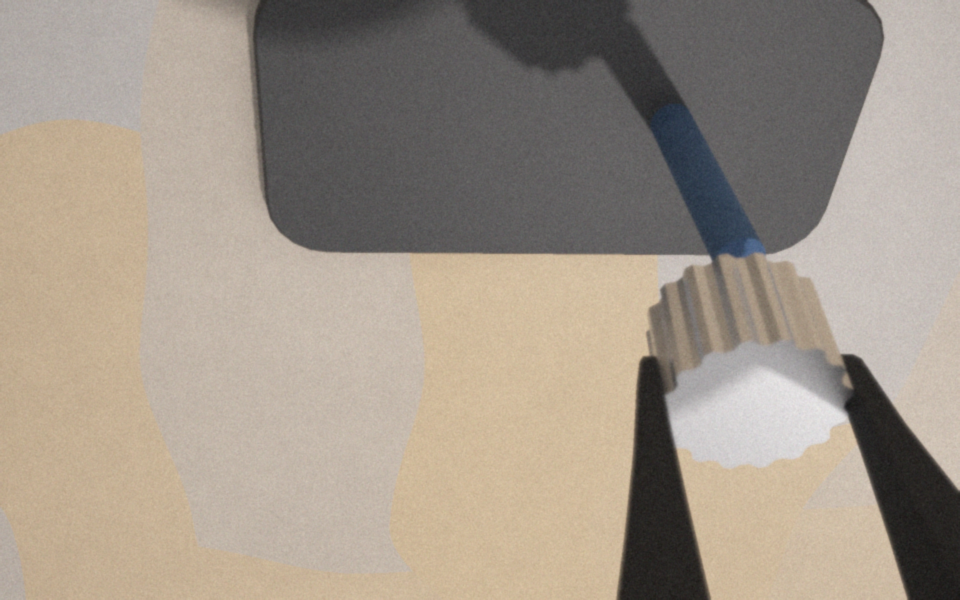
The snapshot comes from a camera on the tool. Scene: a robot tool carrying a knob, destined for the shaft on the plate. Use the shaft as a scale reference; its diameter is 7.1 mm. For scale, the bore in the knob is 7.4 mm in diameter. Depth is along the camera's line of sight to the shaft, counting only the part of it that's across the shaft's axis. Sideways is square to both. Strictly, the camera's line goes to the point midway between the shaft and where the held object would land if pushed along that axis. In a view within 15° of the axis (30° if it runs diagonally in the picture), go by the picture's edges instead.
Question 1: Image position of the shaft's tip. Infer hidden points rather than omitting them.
[740, 258]

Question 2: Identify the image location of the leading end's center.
[731, 319]

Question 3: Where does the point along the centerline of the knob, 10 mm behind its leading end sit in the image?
[746, 376]

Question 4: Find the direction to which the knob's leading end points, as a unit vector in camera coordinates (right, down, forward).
[0.02, -0.65, 0.76]

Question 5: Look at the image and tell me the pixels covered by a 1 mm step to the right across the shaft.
7.5

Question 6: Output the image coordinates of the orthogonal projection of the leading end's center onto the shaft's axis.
[771, 320]

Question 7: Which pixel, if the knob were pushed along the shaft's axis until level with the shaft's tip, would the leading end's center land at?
[703, 258]

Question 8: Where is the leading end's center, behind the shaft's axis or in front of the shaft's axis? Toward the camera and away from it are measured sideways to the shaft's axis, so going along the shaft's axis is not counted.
In front

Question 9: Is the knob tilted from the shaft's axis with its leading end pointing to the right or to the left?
Right
